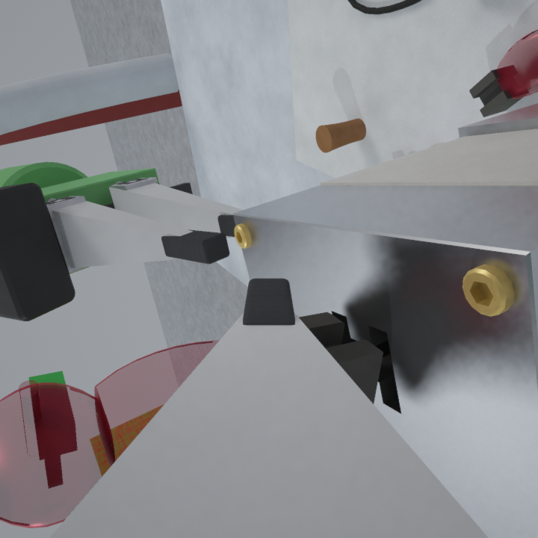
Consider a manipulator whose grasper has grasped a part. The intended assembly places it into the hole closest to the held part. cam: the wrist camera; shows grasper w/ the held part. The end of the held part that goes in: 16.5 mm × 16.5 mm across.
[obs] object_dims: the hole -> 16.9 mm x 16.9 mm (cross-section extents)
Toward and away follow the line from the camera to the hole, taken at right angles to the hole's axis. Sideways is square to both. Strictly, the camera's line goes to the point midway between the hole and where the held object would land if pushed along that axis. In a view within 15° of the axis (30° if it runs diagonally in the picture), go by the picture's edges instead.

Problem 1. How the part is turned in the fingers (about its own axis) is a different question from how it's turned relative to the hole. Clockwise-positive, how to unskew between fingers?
-9.1°
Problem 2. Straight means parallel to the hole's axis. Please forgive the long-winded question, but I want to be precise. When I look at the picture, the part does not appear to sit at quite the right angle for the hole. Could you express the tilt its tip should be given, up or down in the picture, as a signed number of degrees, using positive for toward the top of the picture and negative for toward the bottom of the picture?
+10.7°
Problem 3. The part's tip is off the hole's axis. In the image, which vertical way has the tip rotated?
Down
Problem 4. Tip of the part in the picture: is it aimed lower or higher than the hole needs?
lower
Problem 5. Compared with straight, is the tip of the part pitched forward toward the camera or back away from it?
The tip is pitched back away from the camera.
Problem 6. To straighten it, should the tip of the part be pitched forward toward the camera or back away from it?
The tip should be pitched forward toward the camera.
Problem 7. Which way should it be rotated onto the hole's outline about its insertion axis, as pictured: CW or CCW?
CCW
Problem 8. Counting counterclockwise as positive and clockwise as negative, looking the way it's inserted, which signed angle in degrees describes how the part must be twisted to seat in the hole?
12.1°
